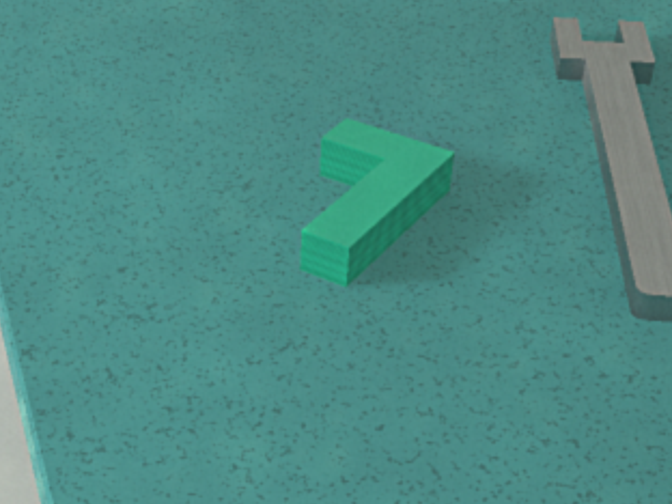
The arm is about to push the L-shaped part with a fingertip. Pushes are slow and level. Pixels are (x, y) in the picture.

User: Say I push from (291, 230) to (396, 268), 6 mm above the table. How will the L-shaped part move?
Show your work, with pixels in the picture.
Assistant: In the picture, it goes mostly right.
The center of mass is at (375, 194). Projected to the push's height, it's at (374, 204).
The push's line passes below the center of mass.
Pushing right, below the center of mass, turns it counterclockwise.
Answer: It slides, and turns counterclockwise by about 40° (seen from above).
